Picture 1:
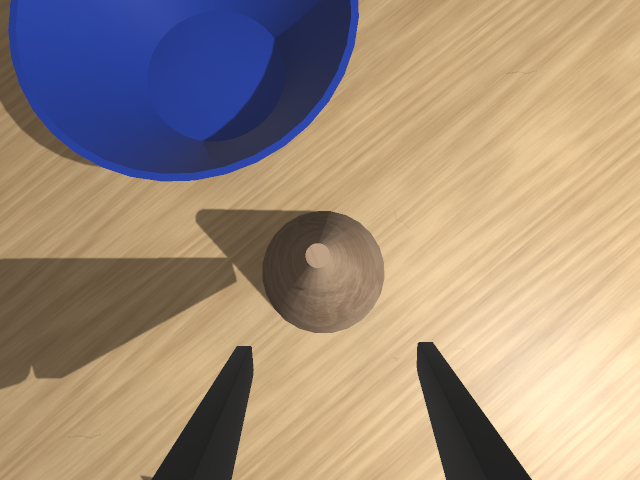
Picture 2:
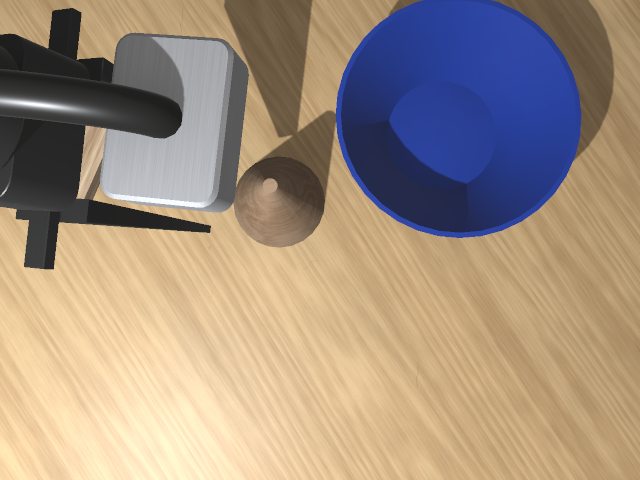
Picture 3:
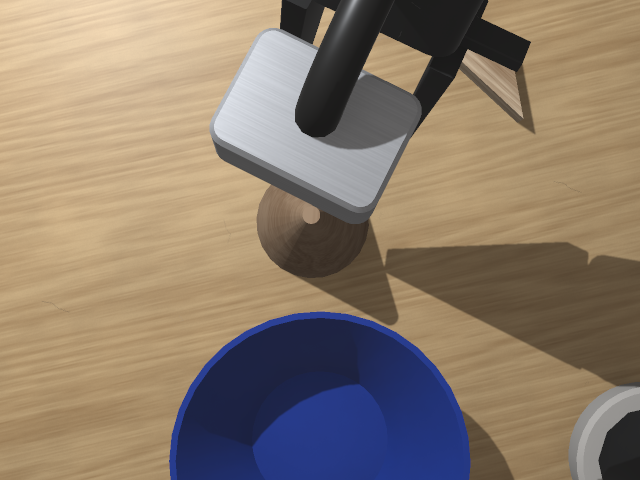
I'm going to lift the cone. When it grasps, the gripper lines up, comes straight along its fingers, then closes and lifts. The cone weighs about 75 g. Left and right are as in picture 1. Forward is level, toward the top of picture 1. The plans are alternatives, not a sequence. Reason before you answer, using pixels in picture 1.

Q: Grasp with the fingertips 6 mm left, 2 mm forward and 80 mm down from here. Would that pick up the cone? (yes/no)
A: Open fingertips: (270, 331) and (373, 329)
Their height above the table: 33 mm
Way in: clear.
Between the pads: nothing. They close 5 mm to the side of it.
Answer: no

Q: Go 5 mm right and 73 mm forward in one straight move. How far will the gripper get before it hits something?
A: Path of the gripper's tip: (334, 356) to (347, 123)
Height above the table: 114 mm to 114 mm
Nothing is in the way.
Answer: All the way

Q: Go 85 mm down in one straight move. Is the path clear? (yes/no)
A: Path of the gripper's tip: (334, 356) to (333, 334)
Height above the table: 114 mm to 29 mm
Nothing is in the way.
Answer: yes
